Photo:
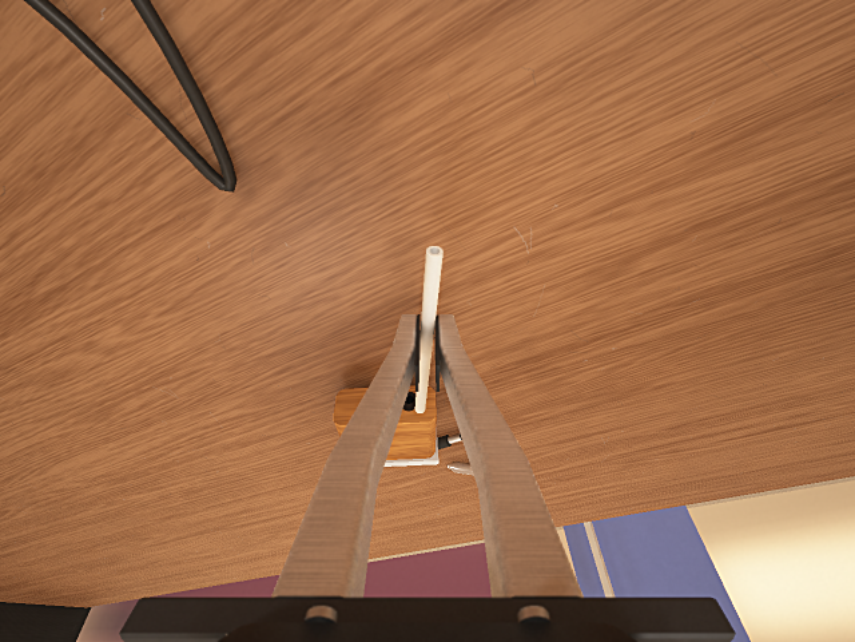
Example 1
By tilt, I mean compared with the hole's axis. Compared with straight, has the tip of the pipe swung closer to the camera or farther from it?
farther
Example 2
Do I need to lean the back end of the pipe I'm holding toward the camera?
No.
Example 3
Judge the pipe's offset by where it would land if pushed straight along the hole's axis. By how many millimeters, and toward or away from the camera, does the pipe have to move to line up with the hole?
18.8 mm away from the camera.
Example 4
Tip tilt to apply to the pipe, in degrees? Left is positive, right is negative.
-3°
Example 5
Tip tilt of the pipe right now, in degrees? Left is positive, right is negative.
+3°
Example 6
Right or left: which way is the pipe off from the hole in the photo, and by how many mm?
Right, 6.6 mm
